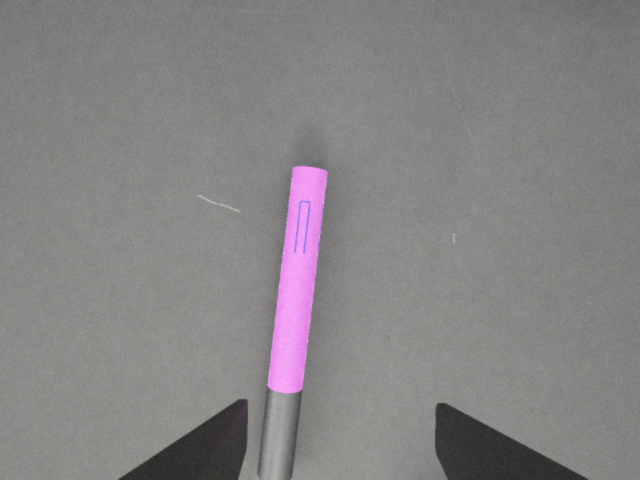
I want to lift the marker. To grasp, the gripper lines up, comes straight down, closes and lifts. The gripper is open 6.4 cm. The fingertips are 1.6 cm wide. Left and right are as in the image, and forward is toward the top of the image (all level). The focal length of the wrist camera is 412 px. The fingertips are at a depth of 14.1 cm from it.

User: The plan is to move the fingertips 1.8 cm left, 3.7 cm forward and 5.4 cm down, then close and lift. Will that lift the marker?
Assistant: Yes.

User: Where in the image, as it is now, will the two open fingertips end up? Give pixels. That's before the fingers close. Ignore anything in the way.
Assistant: [229, 295] and [364, 298]

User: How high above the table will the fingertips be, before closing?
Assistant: 0.3 cm
